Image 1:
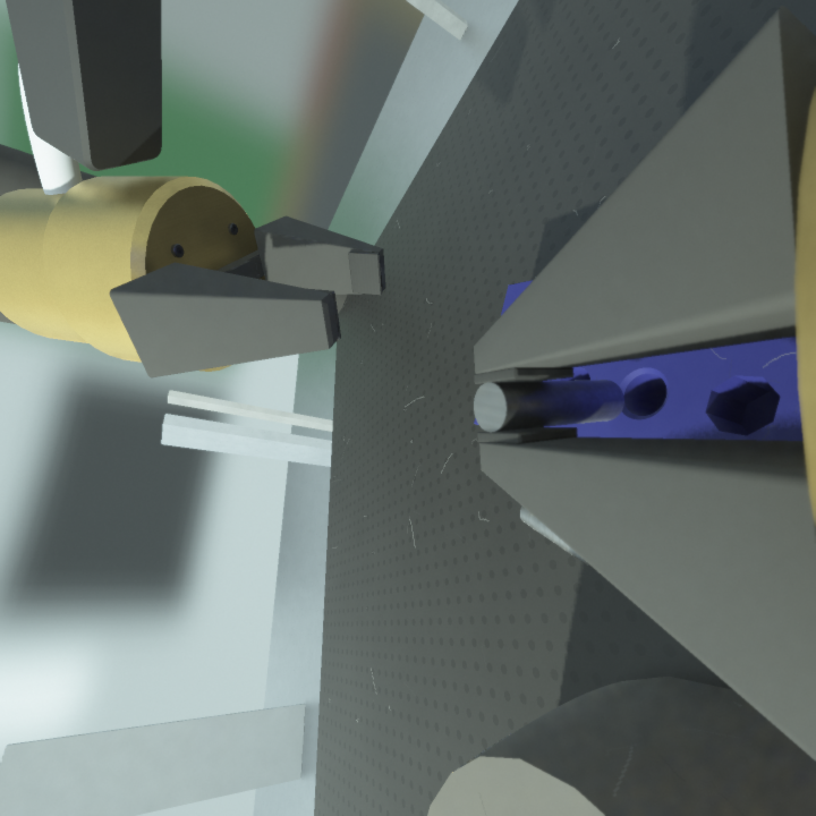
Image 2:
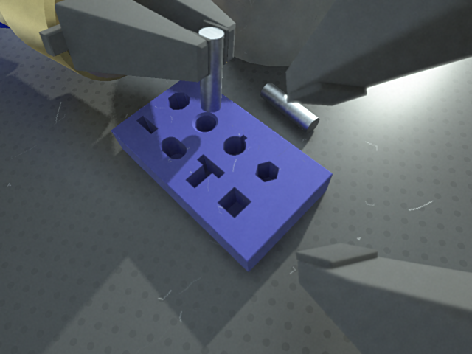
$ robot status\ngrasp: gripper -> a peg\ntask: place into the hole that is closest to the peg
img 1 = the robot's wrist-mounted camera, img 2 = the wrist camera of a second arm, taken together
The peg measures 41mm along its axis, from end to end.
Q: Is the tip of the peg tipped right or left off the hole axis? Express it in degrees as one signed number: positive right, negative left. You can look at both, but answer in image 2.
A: -10
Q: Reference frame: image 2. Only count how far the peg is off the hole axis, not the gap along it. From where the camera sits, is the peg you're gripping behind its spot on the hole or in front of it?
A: Behind
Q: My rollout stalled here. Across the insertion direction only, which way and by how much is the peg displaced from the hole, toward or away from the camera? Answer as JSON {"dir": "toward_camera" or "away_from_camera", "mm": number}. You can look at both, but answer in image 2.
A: {"dir": "away_from_camera", "mm": 1}
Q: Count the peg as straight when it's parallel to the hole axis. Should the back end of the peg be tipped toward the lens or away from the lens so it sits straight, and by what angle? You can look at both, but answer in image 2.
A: Toward the lens, 10°
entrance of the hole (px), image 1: (641, 393)
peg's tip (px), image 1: (604, 400)
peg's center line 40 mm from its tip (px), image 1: (491, 407)
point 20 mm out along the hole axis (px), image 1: (594, 377)
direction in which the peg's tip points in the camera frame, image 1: [0.88, -0.05, 0.48]
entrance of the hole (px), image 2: (205, 122)
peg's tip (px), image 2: (210, 106)
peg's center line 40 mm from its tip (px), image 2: (211, 34)
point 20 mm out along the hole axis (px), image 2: (199, 98)
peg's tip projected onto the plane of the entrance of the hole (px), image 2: (213, 119)
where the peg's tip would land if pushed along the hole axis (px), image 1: (630, 408)
